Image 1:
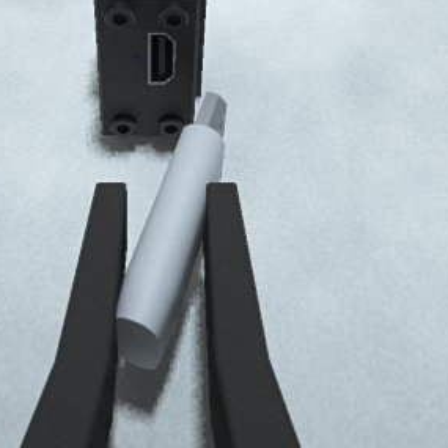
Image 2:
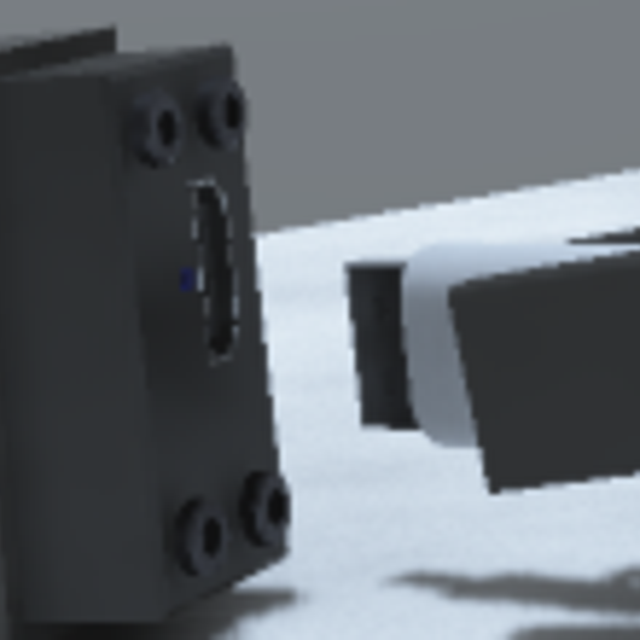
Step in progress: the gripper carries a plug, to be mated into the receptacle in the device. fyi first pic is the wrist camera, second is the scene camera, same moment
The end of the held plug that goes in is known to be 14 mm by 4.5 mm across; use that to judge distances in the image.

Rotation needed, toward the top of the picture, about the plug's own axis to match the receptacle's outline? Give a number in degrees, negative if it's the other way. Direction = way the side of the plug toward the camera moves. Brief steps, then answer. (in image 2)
Across its leading end, its midline runs from (360, 259) to (378, 422)
Matched to the receptacle, that would run from (360, 259) to (378, 422)
So it's rolled about 0°
Answer: 0

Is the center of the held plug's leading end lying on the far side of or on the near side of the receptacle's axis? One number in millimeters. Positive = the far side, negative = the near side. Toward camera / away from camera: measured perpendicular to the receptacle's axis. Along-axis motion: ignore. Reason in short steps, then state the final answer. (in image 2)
Image 2: leading end at (369, 340), receptacle at (216, 268)
Image 1: leading end at (215, 115), receptacle at (161, 59)
Let g be the gap along the axis, d the offset away from image 2's camera, and s the offset downward in image 2
s ≈ 6.7 mm
In image 2 it looks 13.2 mm out along the axis: 0.86 g + 0.51 d - 0.01 s = 13.2
In image 1 it looks 12.0 mm across the axis (right is positive): 0.99 d - 0.13 s = 12.0
Solving: g = 7.7 mm, d = 13.0 mm
Answer: 13.0

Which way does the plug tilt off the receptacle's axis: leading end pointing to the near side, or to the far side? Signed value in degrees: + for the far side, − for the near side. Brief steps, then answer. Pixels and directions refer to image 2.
If it were straight, the plug would be seen about 62° from end-on
It's seen about 43° from end-on
Its tail end leans 62 - 43 = 19° to the near side, so its leading end points to the far side
Answer: 19

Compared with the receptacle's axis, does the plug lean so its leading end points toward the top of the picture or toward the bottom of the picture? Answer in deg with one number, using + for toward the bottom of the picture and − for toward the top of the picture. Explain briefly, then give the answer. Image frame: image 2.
Leading end at (369, 340)
10 mm back along its center line: (448, 343)
If it were straight, that would be at (470, 335)
The difference has a component of 6.6 px toward the bottom of the picture
At about 12.04 px/mm, that's 6.6 / 12.04 = 0.5 mm
Its tail end leans asin(0.5 / 10) = 3° that way, so its leading end points toward the top of the picture
Answer: -3
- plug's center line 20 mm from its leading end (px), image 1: (185, 202)
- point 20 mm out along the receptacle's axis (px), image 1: (158, 140)
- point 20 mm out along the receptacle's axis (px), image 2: (420, 256)
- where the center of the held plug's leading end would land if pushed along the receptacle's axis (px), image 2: (293, 343)
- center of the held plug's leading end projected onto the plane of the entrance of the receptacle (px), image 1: (213, 86)

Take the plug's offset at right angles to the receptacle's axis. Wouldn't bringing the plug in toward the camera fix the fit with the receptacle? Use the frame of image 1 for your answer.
Yes

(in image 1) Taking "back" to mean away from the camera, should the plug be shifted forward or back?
forward

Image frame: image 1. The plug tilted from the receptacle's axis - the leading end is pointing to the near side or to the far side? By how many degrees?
0°
